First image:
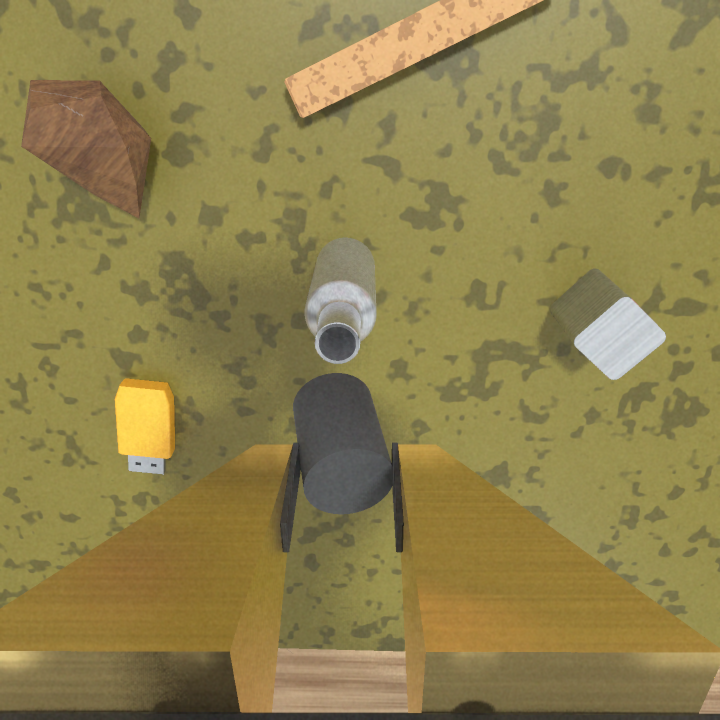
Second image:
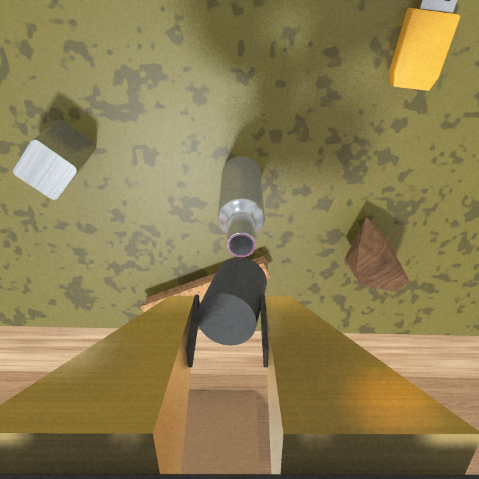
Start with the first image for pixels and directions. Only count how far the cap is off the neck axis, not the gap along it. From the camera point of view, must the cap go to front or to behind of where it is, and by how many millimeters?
To front, 3.1 mm
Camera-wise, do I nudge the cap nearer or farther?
nearer
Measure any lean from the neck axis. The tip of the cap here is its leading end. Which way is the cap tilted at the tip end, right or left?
Left
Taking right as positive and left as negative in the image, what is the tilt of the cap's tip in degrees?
-11°
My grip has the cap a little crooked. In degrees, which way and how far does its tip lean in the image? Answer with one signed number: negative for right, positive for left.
11°
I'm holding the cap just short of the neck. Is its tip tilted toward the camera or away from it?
Toward the camera.
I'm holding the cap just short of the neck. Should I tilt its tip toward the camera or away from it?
Away from the camera.
